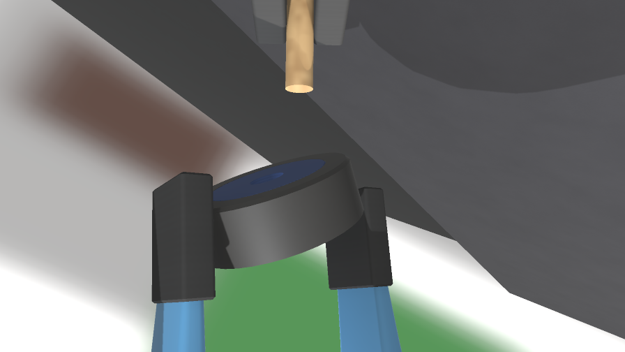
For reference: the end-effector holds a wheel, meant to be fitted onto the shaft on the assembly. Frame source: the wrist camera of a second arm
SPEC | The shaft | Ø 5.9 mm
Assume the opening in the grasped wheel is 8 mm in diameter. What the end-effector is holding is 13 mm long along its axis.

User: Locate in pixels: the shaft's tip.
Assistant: (299, 88)

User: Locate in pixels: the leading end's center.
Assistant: (266, 178)

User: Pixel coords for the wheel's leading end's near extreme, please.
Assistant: (272, 195)

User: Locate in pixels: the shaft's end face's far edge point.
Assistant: (298, 92)

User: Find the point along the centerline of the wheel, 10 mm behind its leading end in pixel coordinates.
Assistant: (279, 219)

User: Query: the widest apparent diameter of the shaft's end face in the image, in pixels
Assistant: 28 px

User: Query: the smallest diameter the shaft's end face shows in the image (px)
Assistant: 8 px

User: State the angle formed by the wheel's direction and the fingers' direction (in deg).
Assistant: 27°

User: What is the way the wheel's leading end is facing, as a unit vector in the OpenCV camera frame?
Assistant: [-0.28, -0.94, -0.19]

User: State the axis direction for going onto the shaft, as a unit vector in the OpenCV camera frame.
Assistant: [0.01, -0.99, 0.11]

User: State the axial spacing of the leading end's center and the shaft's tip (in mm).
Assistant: 18.0 mm

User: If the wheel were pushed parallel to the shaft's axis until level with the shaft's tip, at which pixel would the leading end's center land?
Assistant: (268, 101)

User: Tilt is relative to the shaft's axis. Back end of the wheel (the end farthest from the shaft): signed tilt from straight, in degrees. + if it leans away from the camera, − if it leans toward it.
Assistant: 17°

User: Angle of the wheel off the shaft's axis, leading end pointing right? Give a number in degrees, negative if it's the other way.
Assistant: -18

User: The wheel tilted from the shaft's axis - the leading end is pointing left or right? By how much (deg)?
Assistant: Left, 18°

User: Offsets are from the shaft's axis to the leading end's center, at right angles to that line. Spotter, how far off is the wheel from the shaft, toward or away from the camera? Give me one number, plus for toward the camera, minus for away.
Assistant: -10.3 mm

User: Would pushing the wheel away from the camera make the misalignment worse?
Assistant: Yes

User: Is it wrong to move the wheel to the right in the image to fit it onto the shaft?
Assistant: No

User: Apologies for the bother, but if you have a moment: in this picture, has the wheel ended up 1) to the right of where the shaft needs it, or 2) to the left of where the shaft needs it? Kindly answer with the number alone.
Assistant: 2

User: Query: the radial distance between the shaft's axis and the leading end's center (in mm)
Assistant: 12.4 mm
